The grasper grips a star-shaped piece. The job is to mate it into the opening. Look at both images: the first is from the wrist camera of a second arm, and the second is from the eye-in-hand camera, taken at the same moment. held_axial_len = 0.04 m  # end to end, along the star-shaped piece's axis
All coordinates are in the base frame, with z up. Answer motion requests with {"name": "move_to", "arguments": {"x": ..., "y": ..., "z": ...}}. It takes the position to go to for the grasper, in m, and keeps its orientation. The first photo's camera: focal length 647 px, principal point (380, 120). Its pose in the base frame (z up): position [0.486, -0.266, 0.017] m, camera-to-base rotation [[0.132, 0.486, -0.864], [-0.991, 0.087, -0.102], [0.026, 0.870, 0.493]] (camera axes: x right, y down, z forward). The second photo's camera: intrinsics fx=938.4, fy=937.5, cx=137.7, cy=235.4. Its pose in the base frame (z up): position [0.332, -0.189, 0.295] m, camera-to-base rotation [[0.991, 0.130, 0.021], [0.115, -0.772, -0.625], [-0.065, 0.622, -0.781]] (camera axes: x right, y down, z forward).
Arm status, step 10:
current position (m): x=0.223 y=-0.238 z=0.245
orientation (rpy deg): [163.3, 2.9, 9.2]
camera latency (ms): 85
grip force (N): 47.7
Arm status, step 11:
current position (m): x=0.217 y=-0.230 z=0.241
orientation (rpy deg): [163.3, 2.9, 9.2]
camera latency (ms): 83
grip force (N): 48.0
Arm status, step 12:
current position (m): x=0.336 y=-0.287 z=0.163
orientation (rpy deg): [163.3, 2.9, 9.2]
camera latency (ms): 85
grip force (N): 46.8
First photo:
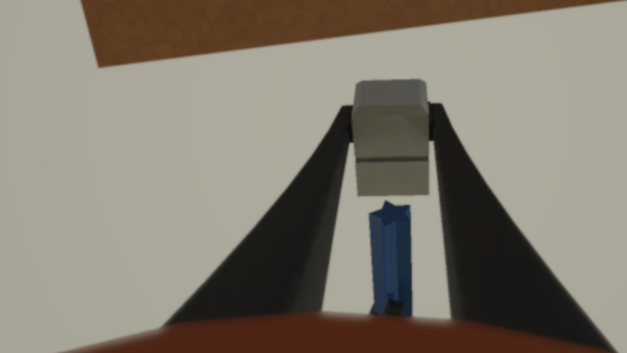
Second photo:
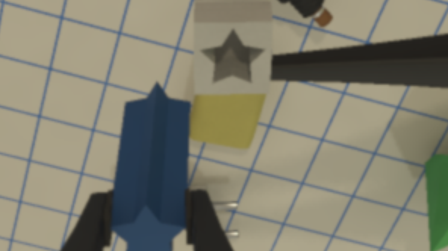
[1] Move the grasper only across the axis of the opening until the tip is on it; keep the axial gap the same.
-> {"name": "move_to", "arguments": {"x": 0.351, "y": -0.286, "z": 0.163}}

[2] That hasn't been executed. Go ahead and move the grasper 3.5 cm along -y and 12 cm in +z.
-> {"name": "move_to", "arguments": {"x": 0.336, "y": -0.322, "z": 0.283}}

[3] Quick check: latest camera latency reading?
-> 85 ms
